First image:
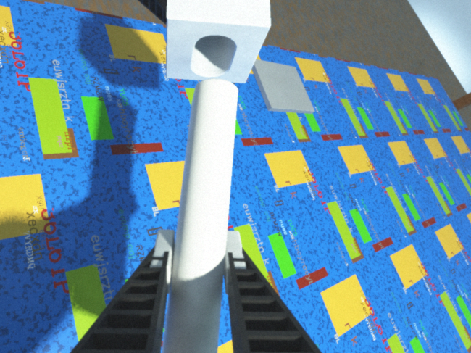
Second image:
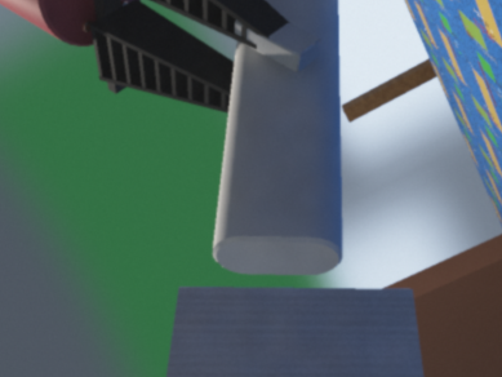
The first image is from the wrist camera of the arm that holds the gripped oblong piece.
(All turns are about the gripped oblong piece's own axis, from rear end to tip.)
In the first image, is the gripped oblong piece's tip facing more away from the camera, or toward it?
away
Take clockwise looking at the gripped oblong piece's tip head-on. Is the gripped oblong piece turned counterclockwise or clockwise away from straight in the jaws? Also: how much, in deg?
counterclockwise, 6 degrees
